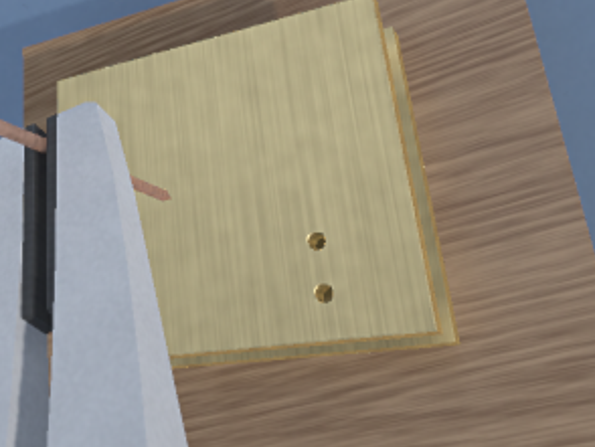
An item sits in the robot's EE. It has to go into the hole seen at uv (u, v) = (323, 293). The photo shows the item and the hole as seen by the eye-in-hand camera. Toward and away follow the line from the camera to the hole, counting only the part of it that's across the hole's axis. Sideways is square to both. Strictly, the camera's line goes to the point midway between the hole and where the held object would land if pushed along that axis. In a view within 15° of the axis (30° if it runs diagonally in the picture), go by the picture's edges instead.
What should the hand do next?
Swing the item's tail end 3 degrees toward the top of the picture, pivoting on its tip. Shift the item 2.6 mm toward the bottom of the picture and 5.2 mm nearer to the camera. Then guide it straight in.
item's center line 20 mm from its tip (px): (113, 174)
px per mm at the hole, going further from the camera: 4.4
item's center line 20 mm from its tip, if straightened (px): (113, 167)
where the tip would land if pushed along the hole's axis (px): (308, 272)
